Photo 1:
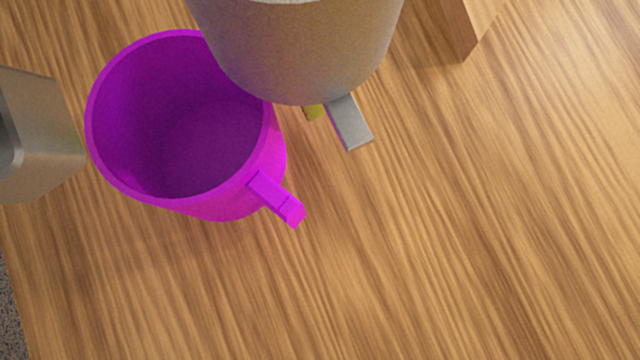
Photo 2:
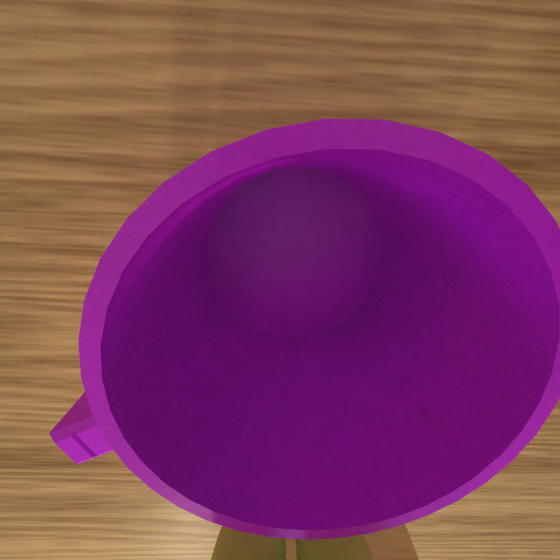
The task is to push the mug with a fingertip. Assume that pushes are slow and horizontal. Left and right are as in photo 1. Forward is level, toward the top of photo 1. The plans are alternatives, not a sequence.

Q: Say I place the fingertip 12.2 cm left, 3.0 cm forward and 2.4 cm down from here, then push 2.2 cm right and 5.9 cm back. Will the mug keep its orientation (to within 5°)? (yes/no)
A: no

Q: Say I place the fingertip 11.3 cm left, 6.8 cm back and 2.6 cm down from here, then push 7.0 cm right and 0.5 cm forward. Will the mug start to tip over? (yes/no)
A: no

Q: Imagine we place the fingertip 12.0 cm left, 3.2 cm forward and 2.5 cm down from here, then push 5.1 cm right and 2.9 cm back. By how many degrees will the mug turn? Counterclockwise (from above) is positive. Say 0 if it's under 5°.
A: -12

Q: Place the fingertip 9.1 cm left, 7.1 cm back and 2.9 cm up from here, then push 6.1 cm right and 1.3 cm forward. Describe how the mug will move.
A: It slides, and turns counterclockwise by about 40° (seen from above).

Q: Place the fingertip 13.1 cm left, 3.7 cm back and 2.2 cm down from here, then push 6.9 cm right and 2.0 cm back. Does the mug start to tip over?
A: No.

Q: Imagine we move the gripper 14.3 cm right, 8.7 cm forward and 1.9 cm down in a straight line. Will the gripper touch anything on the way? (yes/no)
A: yes

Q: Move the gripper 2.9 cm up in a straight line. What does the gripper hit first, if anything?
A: Nothing
